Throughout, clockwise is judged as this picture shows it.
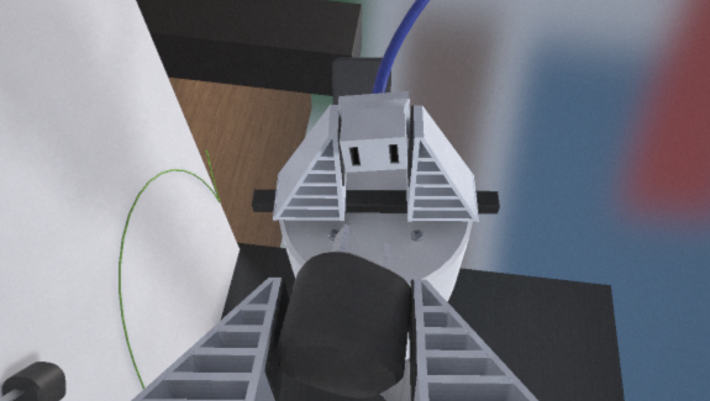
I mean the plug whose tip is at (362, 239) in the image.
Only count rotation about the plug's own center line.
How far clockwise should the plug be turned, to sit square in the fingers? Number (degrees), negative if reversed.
-30
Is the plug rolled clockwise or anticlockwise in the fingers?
clockwise
